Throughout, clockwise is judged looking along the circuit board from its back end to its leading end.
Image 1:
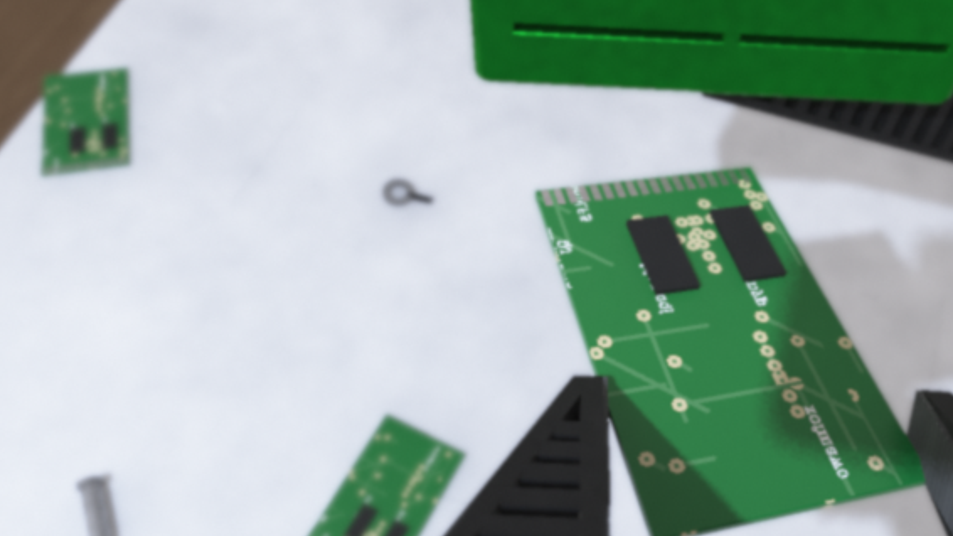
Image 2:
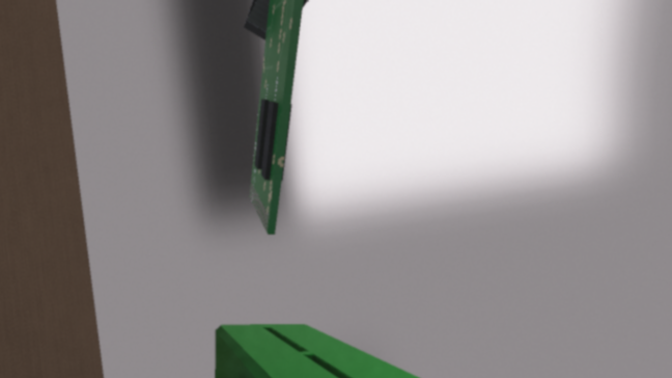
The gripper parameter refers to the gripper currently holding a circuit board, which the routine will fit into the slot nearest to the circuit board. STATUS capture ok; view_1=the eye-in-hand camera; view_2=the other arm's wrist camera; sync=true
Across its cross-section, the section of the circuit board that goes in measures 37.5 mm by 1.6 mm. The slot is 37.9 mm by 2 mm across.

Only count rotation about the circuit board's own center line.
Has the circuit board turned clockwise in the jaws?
yes
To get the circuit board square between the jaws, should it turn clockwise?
no
